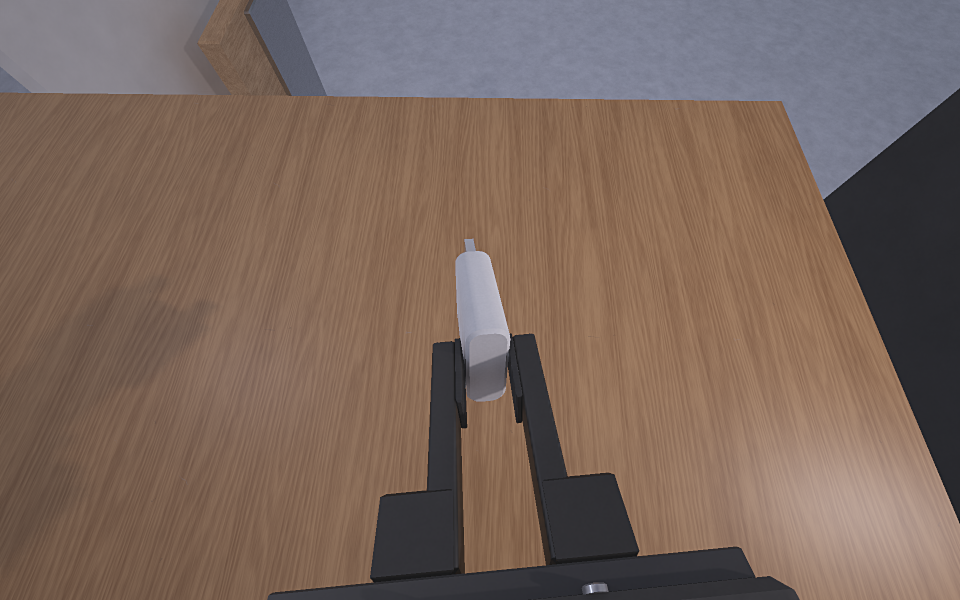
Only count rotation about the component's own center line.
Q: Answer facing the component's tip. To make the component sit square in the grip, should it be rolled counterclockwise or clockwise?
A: Clockwise
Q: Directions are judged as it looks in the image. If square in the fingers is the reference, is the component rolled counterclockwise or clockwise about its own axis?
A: Clockwise
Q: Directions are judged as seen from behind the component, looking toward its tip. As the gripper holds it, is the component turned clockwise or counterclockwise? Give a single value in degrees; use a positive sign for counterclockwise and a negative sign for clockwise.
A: -5
